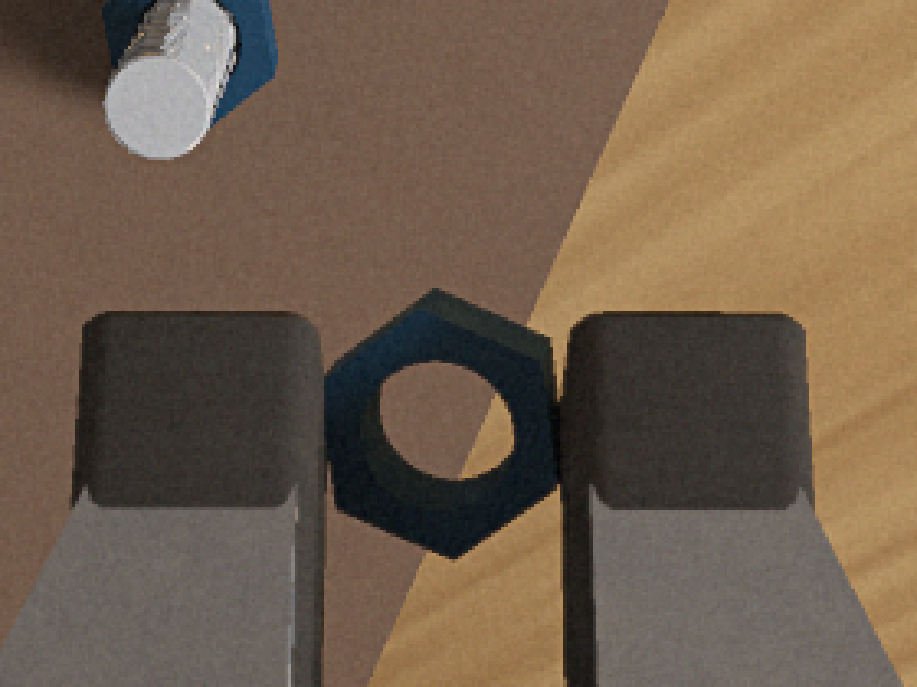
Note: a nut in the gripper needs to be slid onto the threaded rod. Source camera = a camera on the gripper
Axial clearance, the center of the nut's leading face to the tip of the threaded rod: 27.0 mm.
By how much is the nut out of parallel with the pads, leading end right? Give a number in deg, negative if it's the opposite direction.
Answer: 7

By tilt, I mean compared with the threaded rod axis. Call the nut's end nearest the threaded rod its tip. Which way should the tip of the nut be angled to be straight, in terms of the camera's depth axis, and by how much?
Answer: Toward the camera, 6°

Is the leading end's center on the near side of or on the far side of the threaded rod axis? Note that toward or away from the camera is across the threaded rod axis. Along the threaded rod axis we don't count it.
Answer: far side

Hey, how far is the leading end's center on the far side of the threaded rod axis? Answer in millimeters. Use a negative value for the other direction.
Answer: 3.1

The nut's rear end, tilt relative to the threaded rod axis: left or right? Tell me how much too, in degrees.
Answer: 9° left

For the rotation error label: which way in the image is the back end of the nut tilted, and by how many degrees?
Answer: Left, 9°
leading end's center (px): (452, 408)
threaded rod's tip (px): (156, 108)
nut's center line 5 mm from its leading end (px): (437, 436)
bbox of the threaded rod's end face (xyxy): [103, 55, 210, 160]
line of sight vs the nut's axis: 16°
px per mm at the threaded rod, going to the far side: 18.0
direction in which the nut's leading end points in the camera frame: [0.12, -0.28, 0.95]
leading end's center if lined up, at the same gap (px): (84, 262)
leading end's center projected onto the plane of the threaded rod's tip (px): (450, 229)
